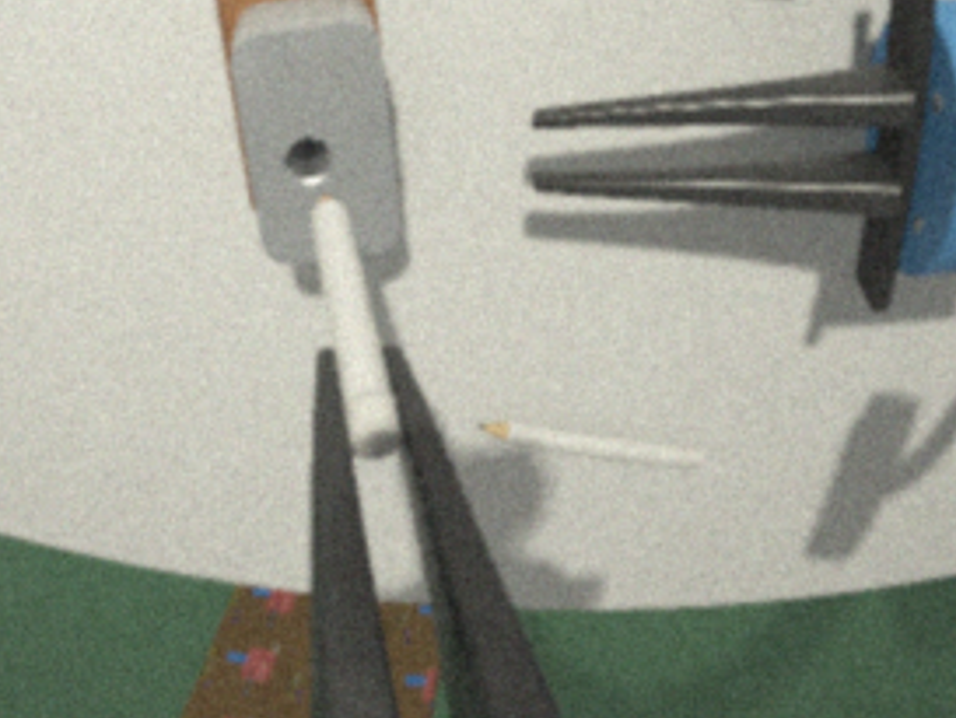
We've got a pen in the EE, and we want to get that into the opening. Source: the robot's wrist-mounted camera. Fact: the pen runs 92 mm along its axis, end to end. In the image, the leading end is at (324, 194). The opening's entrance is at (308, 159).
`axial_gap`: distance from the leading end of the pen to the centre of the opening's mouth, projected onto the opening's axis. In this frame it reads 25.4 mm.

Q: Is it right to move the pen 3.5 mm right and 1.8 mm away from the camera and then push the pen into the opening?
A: Not yet. That move goes the wrong way. Tilt the pen's tail end 3° left, pivoting on its leading end. Shift the pen 3.5 mm left and 1.8 mm away from the camera. Then guide it straight in.
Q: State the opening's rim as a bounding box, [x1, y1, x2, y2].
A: [285, 138, 332, 180]
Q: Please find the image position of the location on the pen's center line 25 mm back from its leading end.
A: (335, 243)
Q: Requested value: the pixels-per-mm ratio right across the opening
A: 3.5
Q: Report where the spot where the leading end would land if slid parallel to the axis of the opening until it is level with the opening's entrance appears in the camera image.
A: (320, 153)
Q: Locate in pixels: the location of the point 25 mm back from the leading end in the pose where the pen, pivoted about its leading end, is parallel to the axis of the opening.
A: (329, 243)
